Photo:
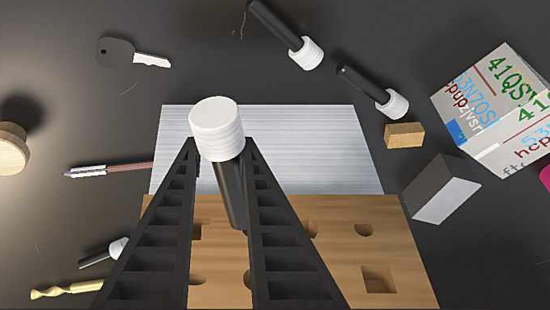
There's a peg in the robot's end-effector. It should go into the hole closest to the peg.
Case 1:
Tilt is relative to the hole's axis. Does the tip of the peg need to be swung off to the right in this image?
No.

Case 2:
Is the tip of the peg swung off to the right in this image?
Yes.

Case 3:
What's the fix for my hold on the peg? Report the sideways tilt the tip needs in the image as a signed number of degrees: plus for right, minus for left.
-11°

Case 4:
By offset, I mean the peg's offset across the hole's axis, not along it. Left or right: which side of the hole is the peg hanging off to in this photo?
left

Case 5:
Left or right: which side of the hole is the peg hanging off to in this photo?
left

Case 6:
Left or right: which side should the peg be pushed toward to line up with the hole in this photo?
right

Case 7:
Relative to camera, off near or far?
Far

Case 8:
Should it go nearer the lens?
Yes
